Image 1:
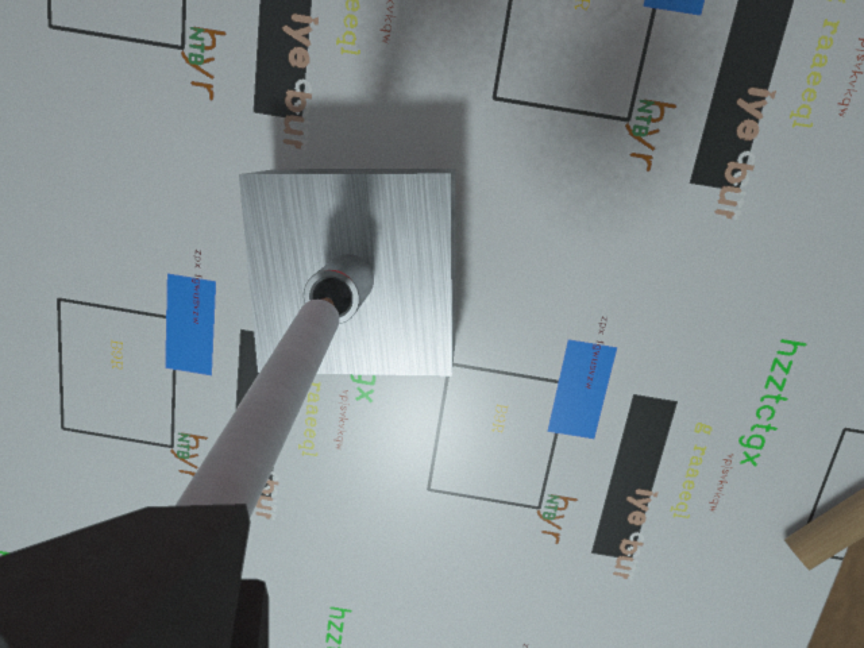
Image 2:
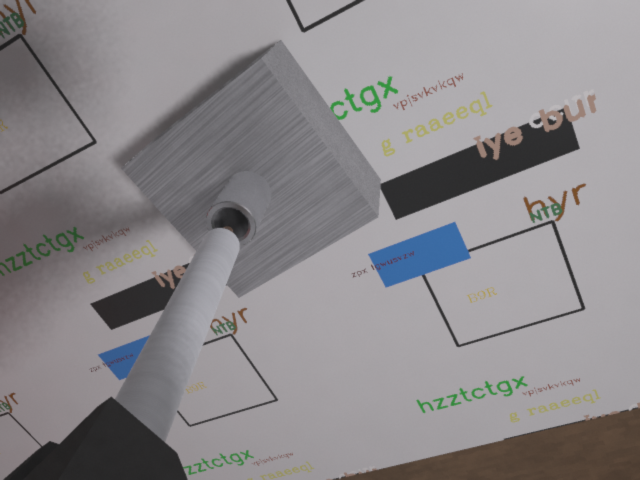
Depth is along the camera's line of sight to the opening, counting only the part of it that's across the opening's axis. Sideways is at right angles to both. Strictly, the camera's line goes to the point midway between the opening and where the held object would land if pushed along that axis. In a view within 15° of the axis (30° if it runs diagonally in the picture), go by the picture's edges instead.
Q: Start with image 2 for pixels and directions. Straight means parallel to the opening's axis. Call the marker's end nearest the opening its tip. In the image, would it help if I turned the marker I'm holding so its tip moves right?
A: Yes

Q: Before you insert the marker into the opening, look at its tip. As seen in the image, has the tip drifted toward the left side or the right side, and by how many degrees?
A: The left side, 2 degrees

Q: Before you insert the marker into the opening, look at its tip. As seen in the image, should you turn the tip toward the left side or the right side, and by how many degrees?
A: The right side, 2 degrees

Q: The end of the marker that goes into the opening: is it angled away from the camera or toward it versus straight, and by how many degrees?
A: Away from the camera, 7°

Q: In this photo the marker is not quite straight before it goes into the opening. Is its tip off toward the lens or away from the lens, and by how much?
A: Away from the lens, 7°

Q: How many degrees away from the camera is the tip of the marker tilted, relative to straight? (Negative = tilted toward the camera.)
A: 7°
